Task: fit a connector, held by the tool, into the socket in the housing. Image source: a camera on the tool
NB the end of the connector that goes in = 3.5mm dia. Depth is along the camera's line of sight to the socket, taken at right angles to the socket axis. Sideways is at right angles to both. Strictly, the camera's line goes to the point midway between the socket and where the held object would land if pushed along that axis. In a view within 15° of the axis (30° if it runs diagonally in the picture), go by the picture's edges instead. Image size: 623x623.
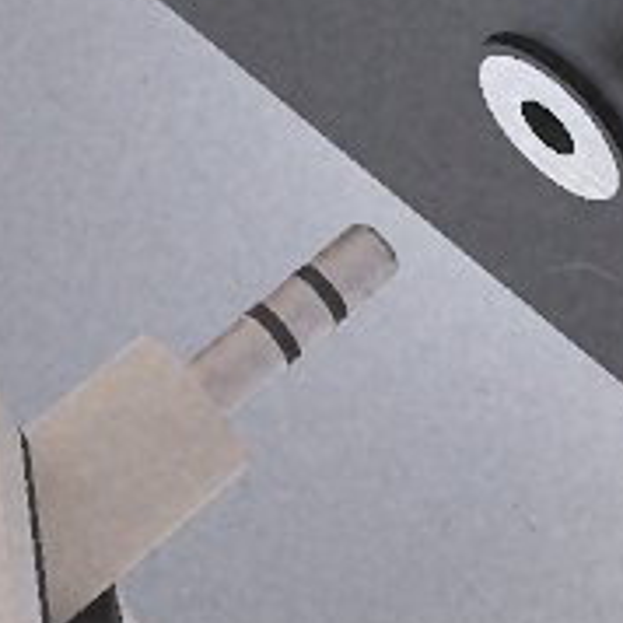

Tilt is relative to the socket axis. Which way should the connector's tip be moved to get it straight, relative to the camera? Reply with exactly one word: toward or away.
away
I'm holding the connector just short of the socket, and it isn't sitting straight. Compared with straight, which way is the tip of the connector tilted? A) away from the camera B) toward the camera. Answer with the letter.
B
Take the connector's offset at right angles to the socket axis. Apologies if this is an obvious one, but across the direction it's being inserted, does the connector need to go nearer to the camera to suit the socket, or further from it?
nearer
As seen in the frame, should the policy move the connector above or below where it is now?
Below
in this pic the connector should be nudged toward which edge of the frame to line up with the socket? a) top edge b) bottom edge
b
